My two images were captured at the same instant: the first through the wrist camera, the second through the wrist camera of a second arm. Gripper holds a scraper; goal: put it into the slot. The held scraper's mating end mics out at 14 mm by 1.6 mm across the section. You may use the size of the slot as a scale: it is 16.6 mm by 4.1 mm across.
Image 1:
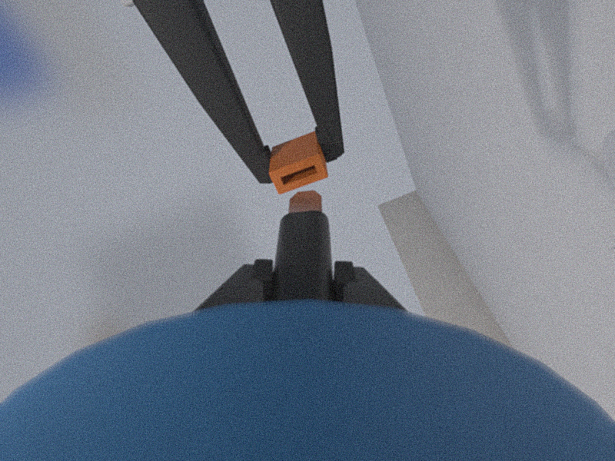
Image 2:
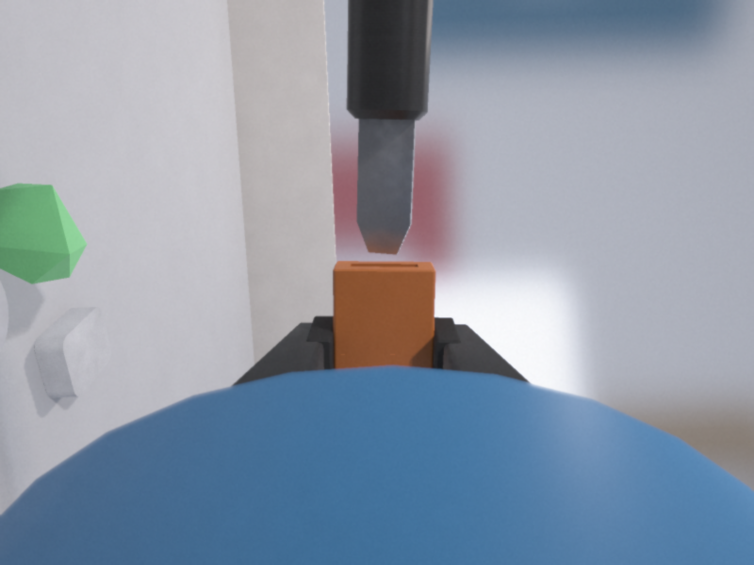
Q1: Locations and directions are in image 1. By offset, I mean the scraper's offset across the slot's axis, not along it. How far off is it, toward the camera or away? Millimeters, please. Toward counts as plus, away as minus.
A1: -7.5 mm
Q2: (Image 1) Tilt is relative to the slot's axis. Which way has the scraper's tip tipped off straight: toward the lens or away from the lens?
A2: Away from the lens, by 2°.
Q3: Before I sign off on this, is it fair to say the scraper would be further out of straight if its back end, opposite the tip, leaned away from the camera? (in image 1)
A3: No
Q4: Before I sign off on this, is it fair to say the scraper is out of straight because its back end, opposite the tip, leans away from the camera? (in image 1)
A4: No
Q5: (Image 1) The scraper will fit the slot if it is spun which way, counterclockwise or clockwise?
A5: counterclockwise
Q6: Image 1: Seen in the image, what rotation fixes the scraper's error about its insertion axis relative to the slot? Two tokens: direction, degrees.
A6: anticlockwise 14
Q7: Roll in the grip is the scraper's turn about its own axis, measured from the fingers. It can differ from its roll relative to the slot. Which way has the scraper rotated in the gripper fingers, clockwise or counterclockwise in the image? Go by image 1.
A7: Counterclockwise
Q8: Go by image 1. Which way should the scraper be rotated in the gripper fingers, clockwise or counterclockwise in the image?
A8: Clockwise
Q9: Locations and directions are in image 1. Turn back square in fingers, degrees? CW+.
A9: +8°
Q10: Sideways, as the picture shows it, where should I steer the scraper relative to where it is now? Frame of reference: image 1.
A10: Further left
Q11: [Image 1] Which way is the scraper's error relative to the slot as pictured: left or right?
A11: Right
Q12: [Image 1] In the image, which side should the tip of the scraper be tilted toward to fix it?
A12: Left
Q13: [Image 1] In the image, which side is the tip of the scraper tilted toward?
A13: Right
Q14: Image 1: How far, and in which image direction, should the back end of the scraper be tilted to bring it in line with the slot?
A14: 2° to the right
